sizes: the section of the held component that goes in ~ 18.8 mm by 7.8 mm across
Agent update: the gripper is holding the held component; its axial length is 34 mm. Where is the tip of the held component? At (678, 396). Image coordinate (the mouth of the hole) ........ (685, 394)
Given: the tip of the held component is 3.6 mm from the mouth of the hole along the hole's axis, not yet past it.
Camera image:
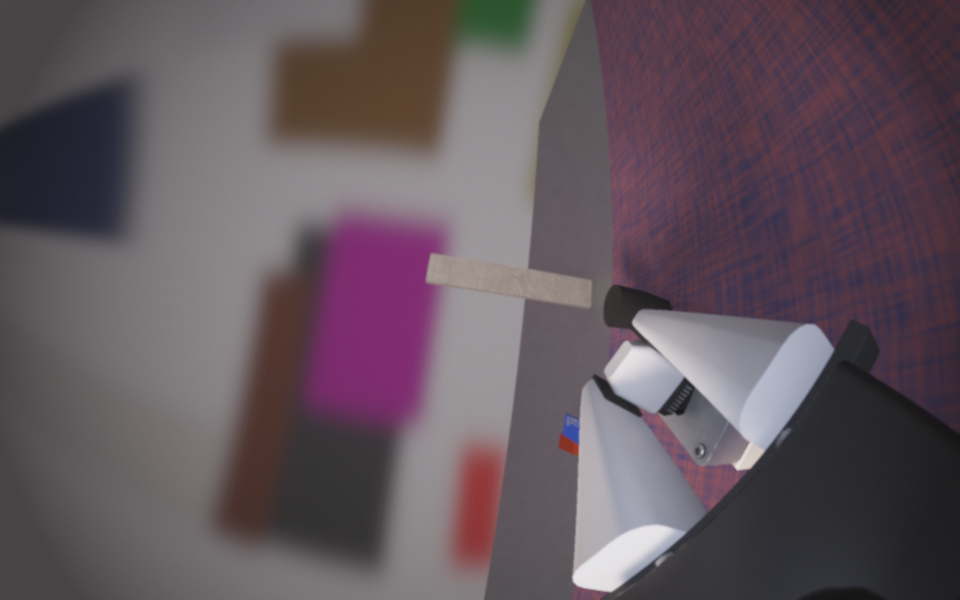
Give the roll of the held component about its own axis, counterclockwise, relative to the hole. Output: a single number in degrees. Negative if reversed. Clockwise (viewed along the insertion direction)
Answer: 0
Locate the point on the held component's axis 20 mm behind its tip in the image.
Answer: (645, 376)
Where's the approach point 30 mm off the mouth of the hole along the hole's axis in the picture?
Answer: (621, 390)
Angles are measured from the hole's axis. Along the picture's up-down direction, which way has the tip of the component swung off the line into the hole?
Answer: Downward
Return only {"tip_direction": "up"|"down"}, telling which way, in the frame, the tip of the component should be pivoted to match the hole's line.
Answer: {"tip_direction": "up"}
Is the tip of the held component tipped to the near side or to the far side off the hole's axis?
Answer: Far side
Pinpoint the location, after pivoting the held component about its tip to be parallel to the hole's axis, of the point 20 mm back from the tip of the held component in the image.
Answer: (636, 394)
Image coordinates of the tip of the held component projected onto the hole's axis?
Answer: (678, 394)
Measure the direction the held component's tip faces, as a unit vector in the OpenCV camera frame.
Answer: [0.86, 0.50, 0.14]
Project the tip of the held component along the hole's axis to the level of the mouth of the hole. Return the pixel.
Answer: (685, 397)
